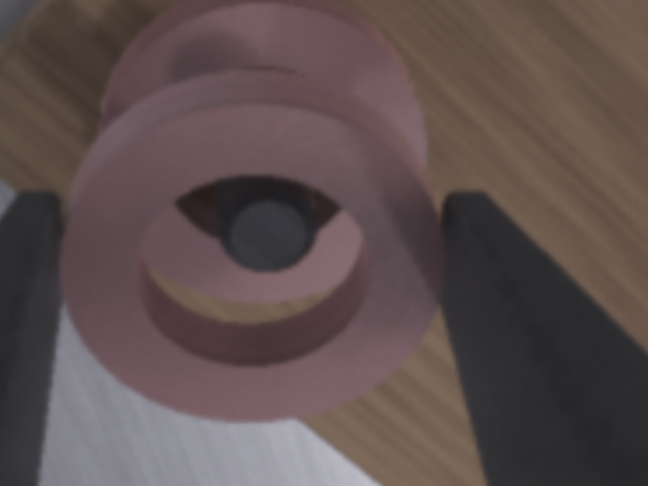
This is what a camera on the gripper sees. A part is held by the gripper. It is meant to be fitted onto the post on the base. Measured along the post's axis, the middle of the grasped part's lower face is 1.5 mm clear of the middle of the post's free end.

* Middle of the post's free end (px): [268, 235]
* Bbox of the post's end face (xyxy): [231, 201, 305, 268]
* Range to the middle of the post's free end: 12.3 cm
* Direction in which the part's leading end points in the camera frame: [0.00, -0.52, 0.86]
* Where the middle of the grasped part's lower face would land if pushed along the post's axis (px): [249, 223]
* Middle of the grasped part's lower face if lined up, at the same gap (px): [269, 244]
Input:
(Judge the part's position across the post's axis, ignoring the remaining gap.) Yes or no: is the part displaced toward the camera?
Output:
Yes
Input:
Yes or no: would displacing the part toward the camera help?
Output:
No
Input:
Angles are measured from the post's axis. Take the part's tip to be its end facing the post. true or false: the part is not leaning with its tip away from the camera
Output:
true
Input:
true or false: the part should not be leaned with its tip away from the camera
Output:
false
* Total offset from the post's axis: 1.9 mm
